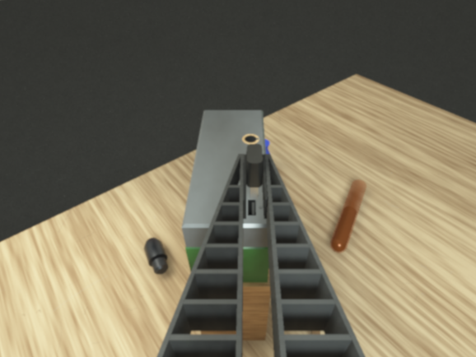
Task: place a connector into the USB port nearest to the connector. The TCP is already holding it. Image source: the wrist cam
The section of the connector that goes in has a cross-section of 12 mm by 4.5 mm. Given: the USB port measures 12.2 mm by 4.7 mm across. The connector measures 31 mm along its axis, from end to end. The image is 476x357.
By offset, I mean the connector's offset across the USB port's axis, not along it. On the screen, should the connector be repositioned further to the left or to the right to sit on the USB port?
It should be repositioned further to the left.
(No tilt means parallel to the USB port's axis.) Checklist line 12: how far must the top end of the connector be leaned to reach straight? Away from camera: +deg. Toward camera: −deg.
7°
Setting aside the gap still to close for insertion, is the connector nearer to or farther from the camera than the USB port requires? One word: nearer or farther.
farther
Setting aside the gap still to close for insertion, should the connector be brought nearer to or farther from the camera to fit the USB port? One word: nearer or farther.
nearer
